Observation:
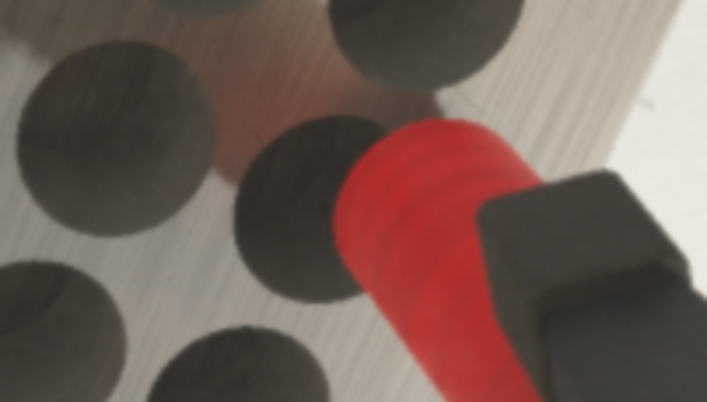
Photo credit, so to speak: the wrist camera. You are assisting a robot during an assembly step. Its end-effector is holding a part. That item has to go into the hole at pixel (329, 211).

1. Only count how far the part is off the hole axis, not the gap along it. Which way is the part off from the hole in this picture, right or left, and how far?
Right, 7.6 mm

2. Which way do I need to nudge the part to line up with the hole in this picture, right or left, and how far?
Left, 7.6 mm

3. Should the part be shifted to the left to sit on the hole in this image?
Yes

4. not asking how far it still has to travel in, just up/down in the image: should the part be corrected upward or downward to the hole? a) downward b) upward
a

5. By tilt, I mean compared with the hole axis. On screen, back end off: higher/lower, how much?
Lower, 7°
